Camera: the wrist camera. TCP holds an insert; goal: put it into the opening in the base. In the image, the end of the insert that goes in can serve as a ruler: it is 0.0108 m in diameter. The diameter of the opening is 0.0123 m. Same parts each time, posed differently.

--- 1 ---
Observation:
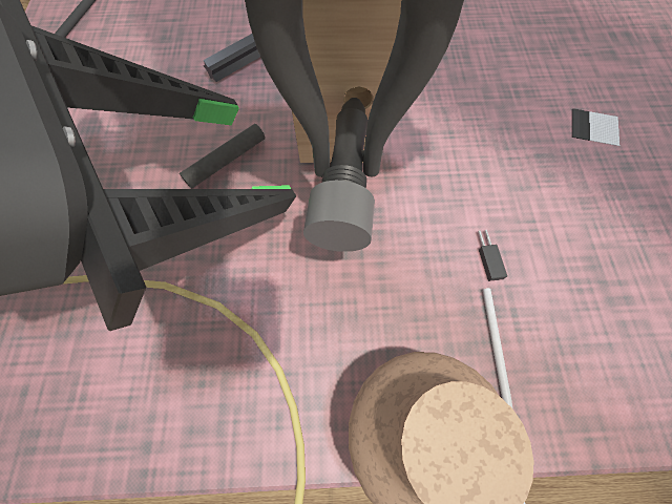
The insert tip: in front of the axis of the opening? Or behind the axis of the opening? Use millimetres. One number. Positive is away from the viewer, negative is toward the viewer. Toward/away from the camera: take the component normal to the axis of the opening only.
1
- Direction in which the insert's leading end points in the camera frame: [0.11, -0.92, 0.39]

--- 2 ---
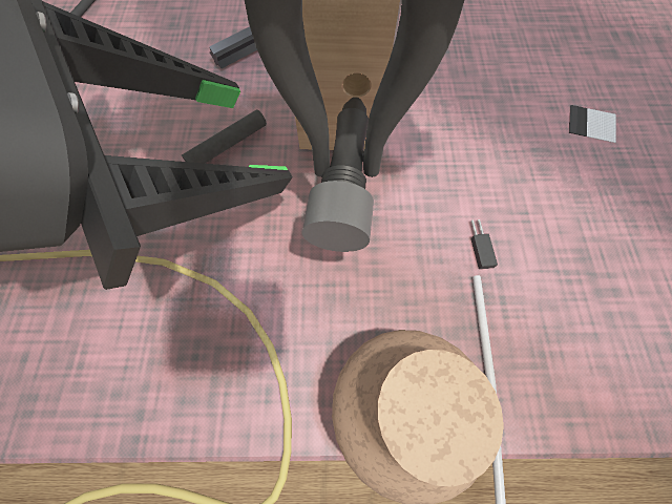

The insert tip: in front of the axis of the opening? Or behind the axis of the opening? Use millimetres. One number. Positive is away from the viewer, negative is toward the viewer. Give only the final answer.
1
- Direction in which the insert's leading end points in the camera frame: [0.13, -0.92, 0.38]
